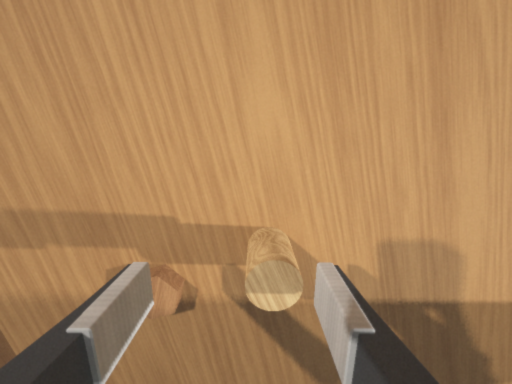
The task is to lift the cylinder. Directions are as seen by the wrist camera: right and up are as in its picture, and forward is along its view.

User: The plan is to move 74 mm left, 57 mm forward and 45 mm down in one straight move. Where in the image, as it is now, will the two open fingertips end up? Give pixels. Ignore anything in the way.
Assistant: (89, 311) and (195, 311)

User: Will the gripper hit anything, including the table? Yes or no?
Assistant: Yes

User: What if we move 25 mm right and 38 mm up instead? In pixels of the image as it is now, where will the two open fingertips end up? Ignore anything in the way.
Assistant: (203, 205) and (366, 206)

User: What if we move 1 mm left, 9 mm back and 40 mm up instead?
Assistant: (139, 202) and (317, 203)
